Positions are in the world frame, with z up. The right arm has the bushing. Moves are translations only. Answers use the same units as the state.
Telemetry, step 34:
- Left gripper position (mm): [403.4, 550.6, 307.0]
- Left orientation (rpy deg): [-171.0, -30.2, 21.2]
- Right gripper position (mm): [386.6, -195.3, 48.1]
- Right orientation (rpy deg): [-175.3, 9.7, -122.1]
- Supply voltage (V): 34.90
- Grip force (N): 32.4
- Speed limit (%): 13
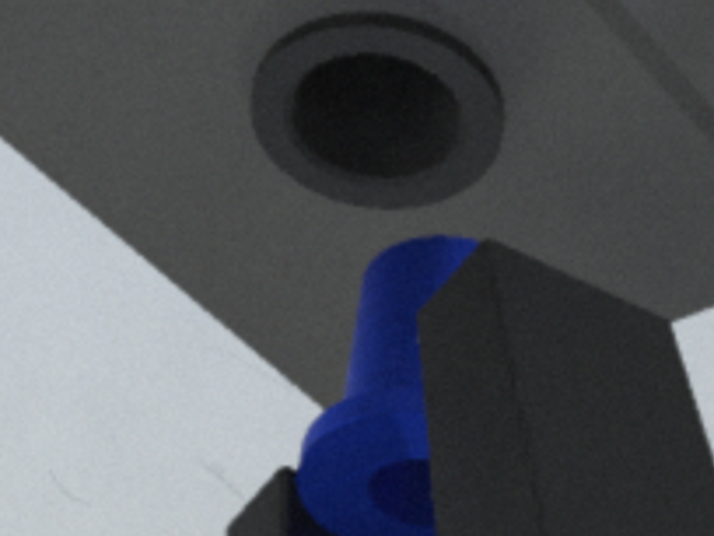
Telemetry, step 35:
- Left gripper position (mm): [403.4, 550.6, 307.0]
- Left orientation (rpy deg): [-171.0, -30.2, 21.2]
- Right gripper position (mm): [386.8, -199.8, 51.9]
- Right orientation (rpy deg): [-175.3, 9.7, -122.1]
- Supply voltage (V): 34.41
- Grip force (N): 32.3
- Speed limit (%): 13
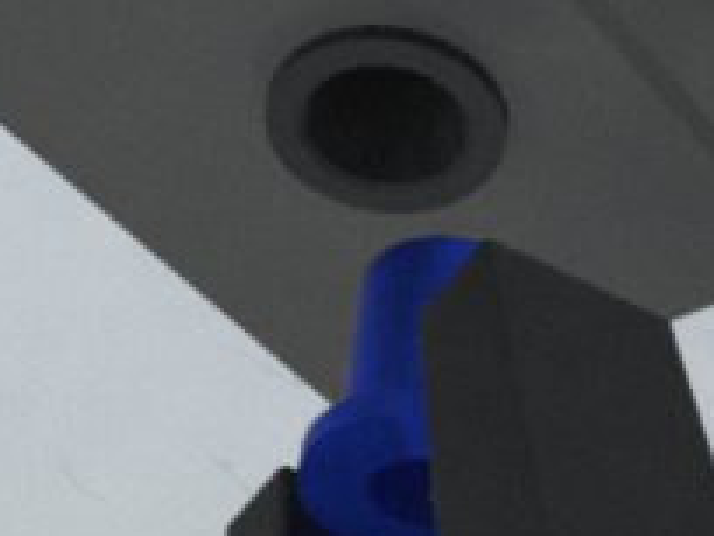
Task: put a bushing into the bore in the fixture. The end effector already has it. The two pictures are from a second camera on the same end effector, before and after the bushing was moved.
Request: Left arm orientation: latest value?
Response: [-171.0, -30.2, 21.2]
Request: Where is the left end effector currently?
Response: [403.4, 550.6, 307.0]
